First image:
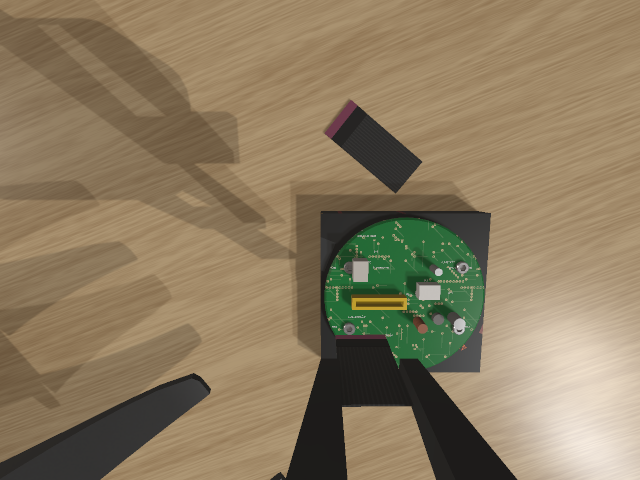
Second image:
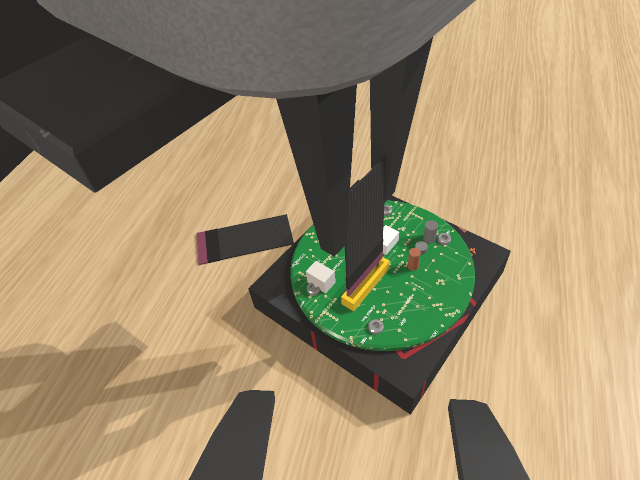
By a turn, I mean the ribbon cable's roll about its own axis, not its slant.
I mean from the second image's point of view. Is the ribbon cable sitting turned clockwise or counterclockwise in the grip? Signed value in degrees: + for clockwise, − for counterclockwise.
0
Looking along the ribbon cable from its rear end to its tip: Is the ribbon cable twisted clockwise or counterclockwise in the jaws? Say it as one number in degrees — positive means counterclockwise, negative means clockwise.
0
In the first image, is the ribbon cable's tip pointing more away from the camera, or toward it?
away
